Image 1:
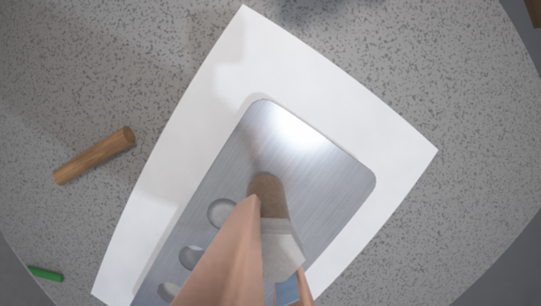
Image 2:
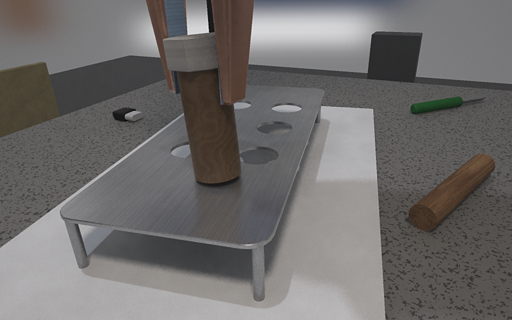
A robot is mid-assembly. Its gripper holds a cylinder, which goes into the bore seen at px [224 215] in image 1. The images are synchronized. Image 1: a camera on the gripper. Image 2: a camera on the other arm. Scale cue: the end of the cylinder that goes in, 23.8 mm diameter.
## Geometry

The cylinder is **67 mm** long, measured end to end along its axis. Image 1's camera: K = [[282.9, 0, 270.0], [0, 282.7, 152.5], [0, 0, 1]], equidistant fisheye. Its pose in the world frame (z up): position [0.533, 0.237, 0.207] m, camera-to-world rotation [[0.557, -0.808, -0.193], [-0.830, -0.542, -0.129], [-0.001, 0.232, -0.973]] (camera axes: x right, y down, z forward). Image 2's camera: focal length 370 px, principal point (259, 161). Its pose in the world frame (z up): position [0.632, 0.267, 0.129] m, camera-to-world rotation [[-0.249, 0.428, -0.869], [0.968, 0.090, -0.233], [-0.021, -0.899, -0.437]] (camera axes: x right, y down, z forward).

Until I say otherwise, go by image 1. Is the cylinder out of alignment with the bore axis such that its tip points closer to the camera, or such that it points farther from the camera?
closer

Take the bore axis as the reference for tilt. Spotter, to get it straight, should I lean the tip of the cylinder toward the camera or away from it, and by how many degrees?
Away from the camera, 4°

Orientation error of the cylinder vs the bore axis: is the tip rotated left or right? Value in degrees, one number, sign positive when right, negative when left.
-3

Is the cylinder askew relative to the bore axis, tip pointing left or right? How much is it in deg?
left, 3°

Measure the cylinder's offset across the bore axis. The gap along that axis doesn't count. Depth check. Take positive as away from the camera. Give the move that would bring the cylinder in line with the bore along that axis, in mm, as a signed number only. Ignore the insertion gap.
+23.1
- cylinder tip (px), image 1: (265, 192)
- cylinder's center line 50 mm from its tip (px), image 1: (268, 238)
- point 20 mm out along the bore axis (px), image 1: (219, 229)
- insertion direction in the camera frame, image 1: [0.00, -0.23, 0.97]
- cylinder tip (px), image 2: (218, 173)
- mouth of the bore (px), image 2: (257, 155)
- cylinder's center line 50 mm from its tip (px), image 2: (203, 73)
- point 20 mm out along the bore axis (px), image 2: (256, 121)
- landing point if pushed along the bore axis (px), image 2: (218, 176)
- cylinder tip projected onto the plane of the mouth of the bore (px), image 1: (265, 190)

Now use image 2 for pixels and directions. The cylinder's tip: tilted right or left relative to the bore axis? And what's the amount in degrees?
right, 4°
